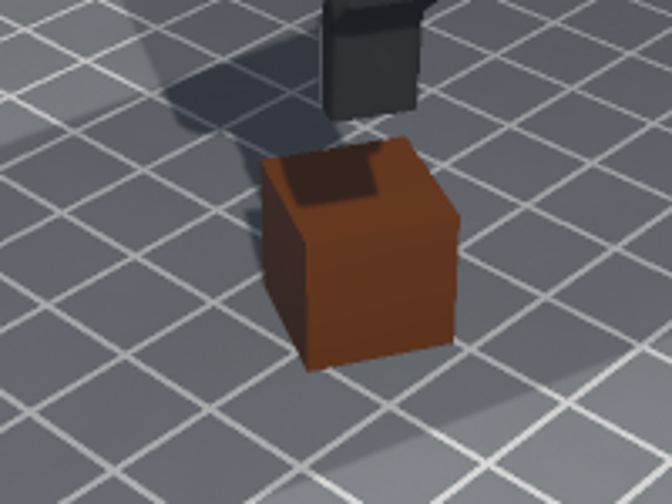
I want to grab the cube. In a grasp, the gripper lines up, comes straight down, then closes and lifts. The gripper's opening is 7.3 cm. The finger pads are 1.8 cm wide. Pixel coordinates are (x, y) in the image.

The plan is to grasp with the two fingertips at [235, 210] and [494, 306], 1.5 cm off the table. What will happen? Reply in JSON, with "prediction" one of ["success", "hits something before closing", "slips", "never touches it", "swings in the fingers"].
{"prediction": "success"}
